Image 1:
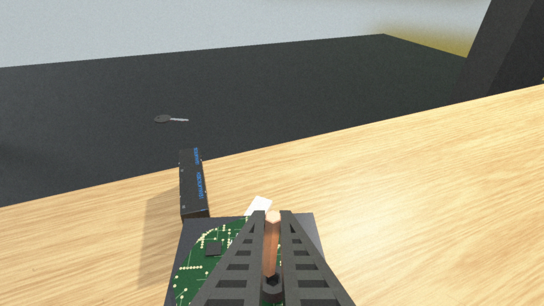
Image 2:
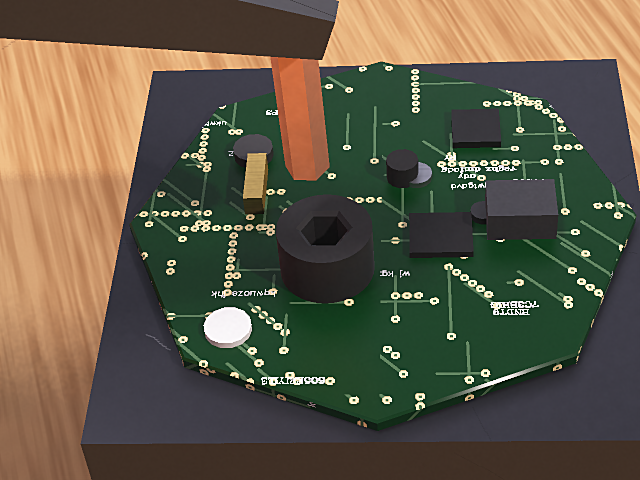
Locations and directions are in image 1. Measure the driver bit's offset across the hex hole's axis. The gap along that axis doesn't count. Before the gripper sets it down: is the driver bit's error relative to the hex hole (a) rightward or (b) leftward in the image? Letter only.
b
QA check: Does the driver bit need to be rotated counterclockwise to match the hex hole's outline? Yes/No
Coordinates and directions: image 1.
Yes
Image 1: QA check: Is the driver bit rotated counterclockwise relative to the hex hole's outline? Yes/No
No
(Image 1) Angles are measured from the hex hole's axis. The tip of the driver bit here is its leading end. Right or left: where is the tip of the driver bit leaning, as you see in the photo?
left
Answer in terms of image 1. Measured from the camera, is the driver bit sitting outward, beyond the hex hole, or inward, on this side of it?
Inward
